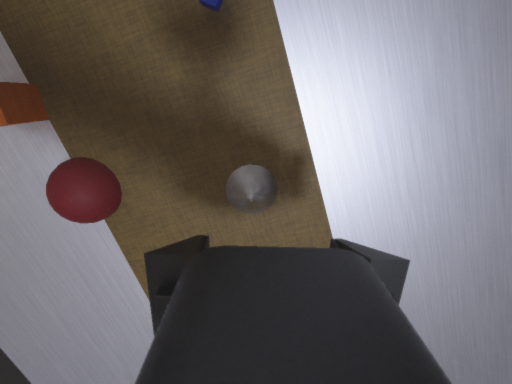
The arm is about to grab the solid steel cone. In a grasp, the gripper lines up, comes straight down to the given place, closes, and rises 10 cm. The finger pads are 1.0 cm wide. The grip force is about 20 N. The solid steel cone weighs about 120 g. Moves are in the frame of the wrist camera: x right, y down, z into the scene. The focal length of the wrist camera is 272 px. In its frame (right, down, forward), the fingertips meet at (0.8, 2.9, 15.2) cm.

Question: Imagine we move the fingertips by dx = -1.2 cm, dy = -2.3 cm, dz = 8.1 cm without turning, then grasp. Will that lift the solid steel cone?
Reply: No.
